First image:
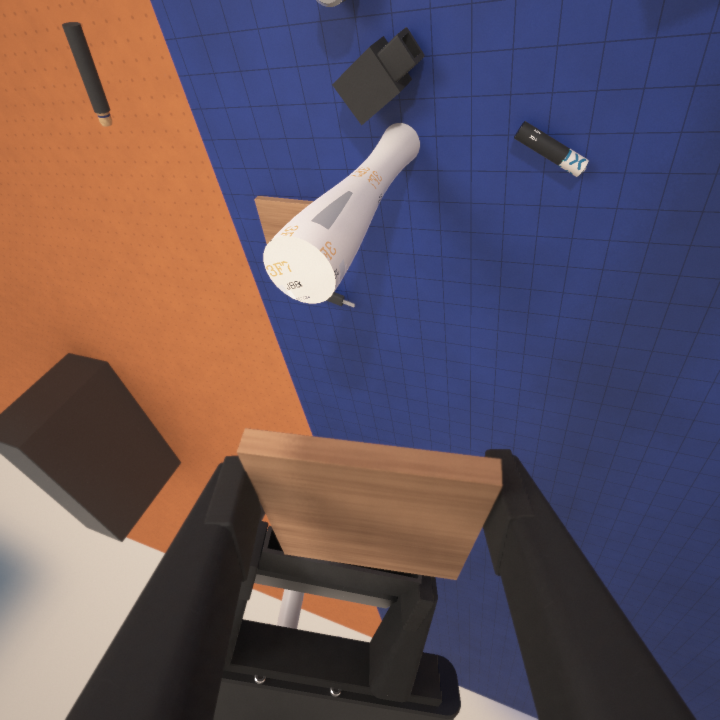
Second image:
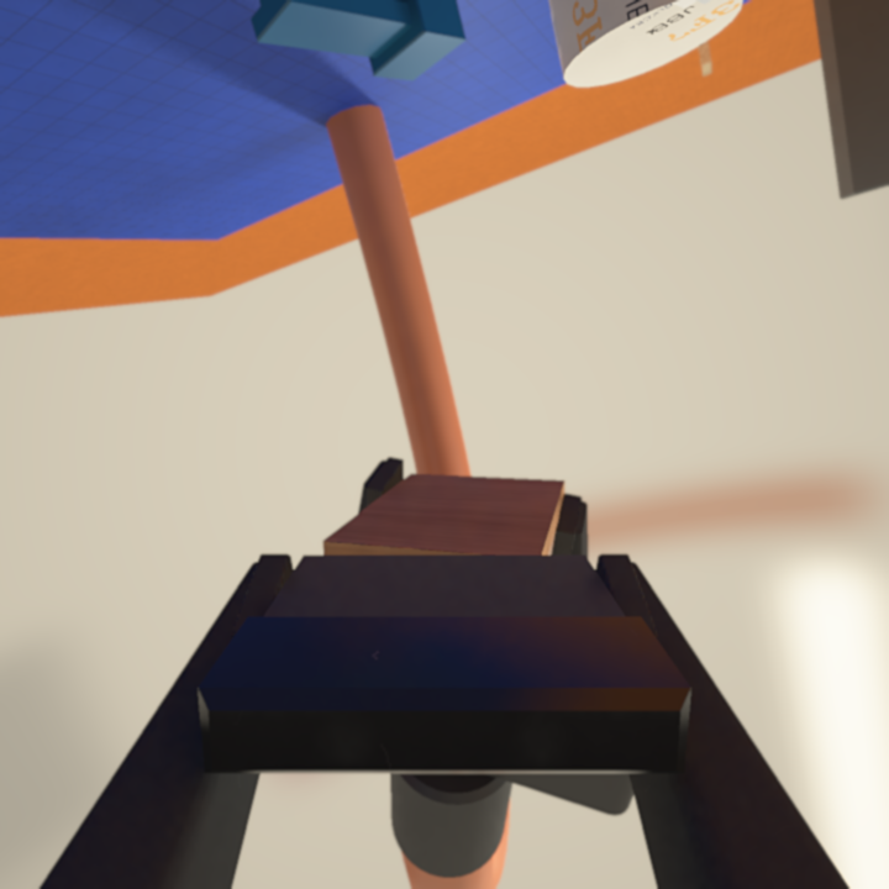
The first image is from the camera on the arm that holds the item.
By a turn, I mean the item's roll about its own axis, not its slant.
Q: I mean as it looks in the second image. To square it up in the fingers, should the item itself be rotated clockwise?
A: yes
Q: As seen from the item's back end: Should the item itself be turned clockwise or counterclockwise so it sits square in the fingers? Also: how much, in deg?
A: counterclockwise, 9°
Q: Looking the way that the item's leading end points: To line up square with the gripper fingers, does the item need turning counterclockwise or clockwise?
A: counterclockwise
